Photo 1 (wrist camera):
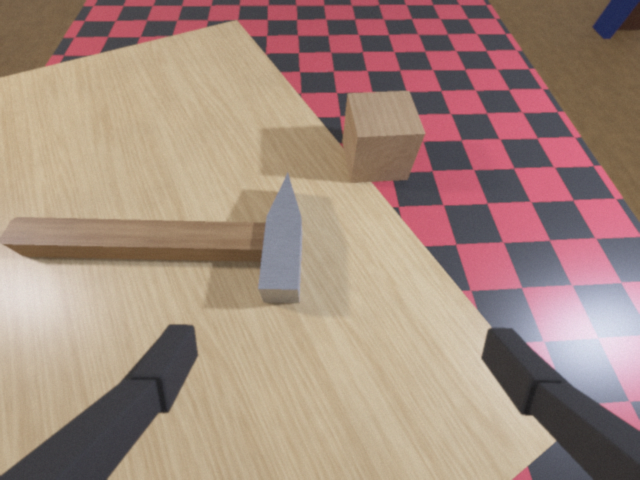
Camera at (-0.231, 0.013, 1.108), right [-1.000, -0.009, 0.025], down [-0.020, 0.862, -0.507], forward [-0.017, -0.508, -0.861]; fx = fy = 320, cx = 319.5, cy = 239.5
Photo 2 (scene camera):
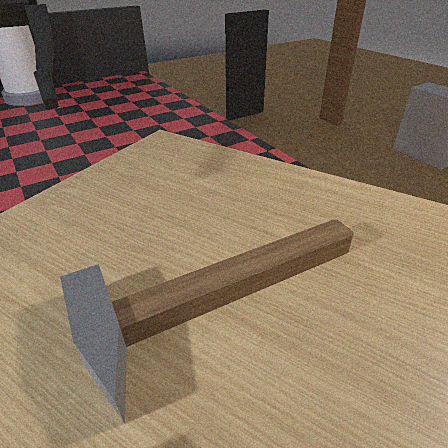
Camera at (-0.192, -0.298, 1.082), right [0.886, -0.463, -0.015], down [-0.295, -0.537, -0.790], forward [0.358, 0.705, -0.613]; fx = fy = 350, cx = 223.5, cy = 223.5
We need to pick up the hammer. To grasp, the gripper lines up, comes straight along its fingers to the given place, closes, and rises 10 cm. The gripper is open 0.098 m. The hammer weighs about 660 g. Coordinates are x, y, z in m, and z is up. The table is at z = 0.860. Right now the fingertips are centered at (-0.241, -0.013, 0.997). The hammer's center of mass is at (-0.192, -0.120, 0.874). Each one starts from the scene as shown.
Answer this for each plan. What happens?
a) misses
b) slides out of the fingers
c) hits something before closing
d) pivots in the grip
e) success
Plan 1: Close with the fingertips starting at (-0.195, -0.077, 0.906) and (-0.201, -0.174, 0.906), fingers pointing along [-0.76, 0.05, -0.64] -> a
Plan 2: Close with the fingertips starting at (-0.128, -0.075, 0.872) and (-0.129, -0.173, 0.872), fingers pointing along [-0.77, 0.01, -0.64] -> d
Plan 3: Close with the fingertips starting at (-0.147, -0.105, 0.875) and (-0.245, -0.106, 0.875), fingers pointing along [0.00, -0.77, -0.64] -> e
